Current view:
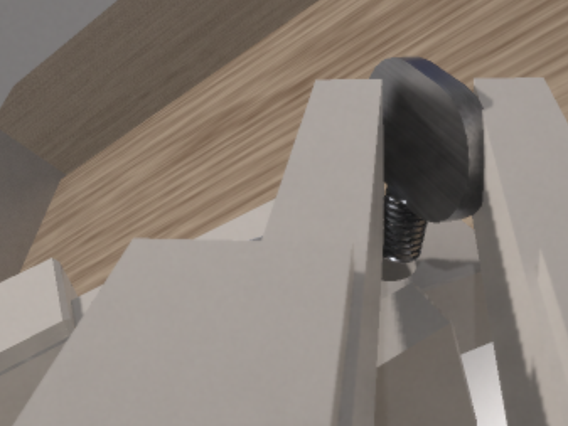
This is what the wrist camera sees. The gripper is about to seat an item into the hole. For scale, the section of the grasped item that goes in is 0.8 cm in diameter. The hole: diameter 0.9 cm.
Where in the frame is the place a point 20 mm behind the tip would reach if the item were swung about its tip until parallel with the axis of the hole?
(395, 141)
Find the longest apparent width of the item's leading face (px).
46
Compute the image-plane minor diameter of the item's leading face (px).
26
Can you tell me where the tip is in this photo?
(397, 249)
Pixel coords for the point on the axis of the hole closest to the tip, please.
(389, 249)
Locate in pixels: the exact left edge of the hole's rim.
(363, 264)
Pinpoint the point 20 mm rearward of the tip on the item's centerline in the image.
(420, 144)
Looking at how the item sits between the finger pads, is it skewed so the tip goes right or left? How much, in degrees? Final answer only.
11 degrees left
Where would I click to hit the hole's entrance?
(389, 265)
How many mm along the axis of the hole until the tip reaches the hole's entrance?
3.1 mm
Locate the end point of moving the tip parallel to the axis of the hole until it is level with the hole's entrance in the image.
(397, 265)
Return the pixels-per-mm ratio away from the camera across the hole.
3.5
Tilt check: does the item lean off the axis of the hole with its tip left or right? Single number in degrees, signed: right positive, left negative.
-11
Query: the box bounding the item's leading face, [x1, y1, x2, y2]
[374, 236, 419, 263]
